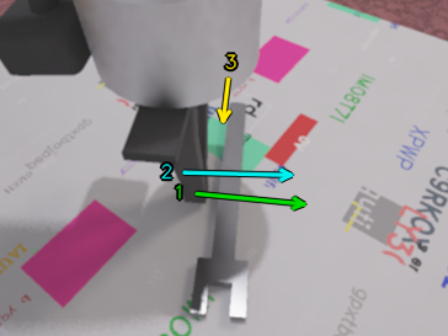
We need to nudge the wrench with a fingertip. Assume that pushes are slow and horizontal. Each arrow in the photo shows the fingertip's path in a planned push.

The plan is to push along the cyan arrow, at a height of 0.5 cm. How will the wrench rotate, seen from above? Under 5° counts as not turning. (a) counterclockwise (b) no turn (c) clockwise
c
